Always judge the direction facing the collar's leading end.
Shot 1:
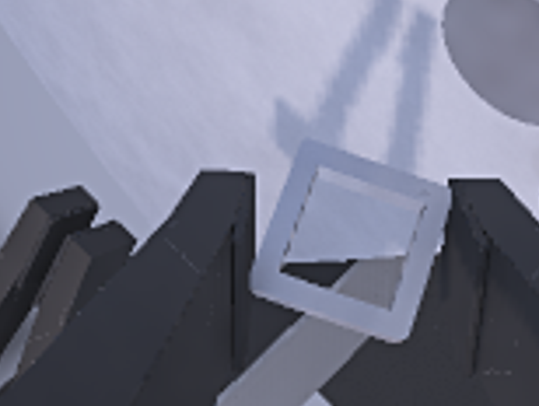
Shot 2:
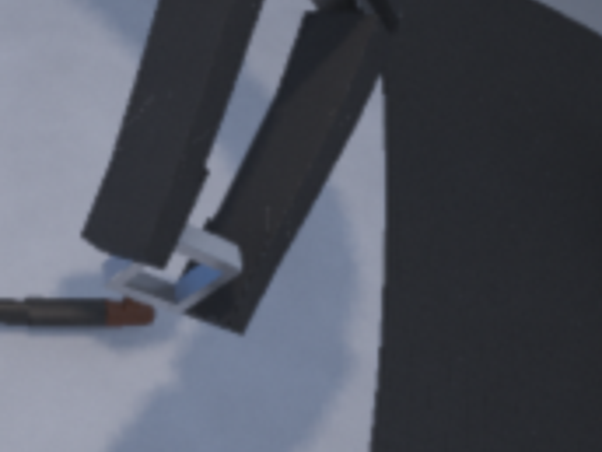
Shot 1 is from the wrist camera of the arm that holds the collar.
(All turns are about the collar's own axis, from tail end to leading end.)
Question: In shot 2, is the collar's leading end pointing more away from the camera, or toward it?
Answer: toward
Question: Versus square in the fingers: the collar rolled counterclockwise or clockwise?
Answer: counterclockwise
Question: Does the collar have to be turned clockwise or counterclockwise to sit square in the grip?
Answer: clockwise
